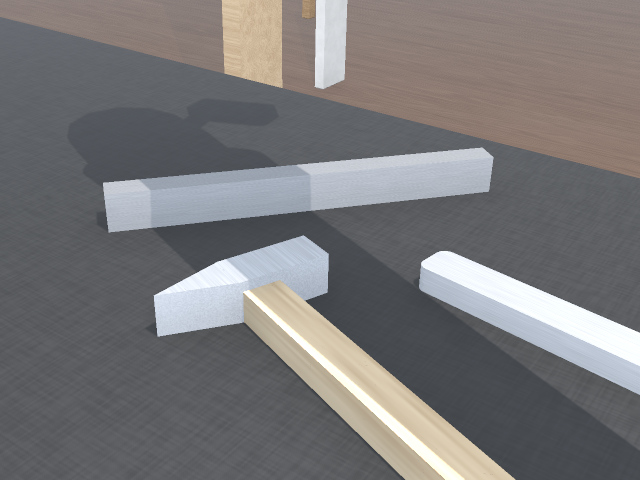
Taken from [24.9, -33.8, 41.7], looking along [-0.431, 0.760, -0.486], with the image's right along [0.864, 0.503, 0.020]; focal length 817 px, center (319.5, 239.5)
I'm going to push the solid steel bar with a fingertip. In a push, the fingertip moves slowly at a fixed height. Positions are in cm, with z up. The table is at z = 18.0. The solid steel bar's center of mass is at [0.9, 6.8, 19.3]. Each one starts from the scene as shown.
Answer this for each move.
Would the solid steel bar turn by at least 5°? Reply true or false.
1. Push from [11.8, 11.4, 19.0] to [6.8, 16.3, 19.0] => true
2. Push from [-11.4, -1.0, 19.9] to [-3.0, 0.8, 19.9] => true
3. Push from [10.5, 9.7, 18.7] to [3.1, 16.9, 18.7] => true
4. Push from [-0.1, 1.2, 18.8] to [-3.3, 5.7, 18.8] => true
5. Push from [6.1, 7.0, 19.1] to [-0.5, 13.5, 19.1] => true
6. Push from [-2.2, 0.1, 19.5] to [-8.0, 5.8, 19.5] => true
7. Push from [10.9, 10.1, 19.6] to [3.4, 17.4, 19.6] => true
